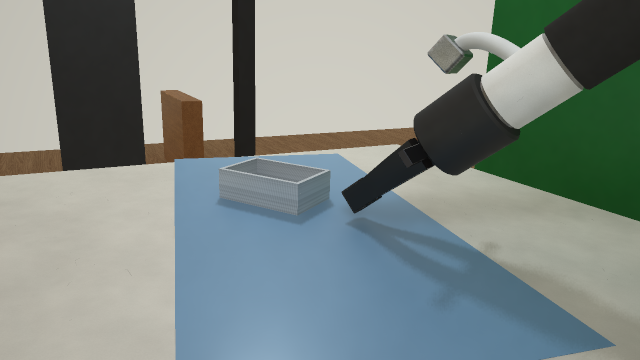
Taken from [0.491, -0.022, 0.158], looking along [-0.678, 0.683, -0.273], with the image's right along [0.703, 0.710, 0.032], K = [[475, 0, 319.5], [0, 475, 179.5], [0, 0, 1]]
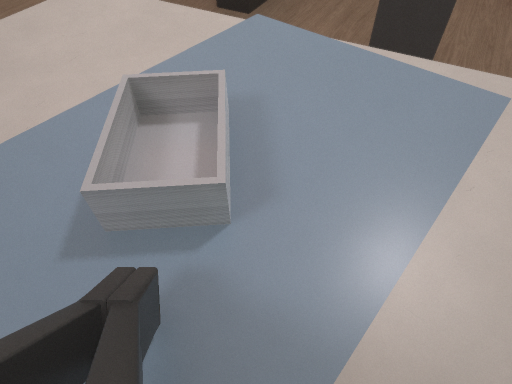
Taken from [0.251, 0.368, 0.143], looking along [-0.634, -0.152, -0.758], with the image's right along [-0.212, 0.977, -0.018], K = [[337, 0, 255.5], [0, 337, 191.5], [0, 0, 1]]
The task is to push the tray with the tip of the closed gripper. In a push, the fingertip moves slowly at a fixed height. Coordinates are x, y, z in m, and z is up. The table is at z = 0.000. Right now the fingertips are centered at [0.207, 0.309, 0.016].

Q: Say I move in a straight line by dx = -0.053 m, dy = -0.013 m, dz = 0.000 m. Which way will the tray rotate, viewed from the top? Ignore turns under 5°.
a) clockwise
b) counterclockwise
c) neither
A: c
